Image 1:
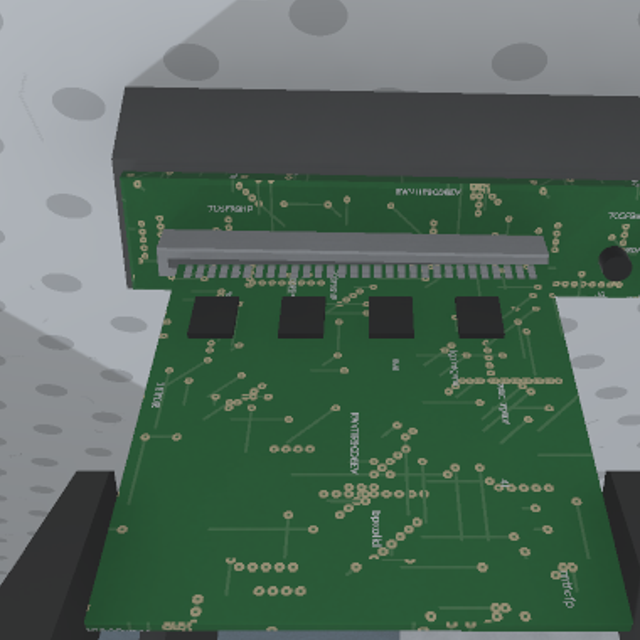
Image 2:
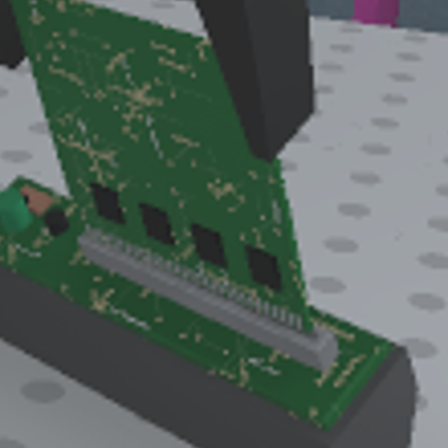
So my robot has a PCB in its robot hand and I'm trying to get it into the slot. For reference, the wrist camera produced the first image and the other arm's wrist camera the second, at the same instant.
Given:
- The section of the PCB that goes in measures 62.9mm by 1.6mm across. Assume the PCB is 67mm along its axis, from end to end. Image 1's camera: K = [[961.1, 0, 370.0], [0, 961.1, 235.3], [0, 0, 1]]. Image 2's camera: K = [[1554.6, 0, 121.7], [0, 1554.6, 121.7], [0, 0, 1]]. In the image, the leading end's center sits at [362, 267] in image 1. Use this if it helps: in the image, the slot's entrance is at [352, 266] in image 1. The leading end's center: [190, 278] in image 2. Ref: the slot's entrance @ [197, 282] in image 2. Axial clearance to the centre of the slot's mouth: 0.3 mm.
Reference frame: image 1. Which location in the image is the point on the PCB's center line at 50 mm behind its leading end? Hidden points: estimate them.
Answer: [360, 506]
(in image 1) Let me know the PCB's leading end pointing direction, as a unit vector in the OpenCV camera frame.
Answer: [0.00, -0.59, 0.81]
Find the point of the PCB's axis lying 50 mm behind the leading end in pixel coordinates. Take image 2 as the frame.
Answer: [142, 88]
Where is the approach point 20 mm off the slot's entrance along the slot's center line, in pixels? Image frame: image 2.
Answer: [171, 218]
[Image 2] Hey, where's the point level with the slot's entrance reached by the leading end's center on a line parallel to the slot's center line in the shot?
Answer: [190, 279]
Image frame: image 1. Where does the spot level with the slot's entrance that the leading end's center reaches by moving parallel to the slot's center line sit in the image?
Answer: [362, 266]
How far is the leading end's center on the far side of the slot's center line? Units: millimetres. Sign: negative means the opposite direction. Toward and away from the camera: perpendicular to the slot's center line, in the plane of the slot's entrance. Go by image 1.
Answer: -0.1
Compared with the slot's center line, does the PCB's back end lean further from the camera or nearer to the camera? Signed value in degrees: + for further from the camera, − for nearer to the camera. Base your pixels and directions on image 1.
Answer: 7.3
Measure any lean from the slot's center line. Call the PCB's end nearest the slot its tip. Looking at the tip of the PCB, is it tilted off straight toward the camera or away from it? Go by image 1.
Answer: Toward
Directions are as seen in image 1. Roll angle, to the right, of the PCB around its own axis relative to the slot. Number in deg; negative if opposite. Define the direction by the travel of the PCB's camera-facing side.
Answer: -1.2
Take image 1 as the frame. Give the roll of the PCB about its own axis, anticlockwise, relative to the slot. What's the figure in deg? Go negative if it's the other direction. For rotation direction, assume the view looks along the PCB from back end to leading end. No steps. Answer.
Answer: 1.2
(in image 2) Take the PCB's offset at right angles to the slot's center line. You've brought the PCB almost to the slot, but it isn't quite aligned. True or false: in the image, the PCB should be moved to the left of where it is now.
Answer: False
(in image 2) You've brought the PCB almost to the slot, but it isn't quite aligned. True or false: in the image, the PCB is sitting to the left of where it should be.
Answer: True
